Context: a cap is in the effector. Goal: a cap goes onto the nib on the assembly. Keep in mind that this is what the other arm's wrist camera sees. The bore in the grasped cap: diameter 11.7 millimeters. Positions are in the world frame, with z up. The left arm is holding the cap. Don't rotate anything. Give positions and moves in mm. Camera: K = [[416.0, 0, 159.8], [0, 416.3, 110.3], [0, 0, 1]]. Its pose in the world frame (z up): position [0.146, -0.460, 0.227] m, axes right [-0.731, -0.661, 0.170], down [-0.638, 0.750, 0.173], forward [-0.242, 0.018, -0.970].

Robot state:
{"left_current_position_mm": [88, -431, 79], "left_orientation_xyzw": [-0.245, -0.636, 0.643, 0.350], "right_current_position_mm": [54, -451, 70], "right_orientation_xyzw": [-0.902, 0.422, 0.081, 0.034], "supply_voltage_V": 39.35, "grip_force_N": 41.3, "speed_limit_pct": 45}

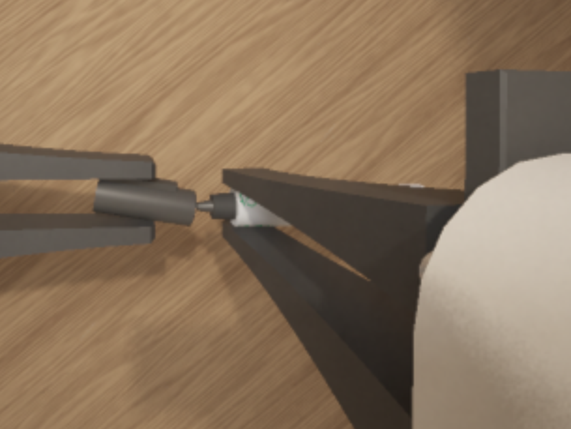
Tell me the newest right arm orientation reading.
[-0.902, 0.422, 0.081, 0.034]
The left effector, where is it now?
[88, -431, 79]
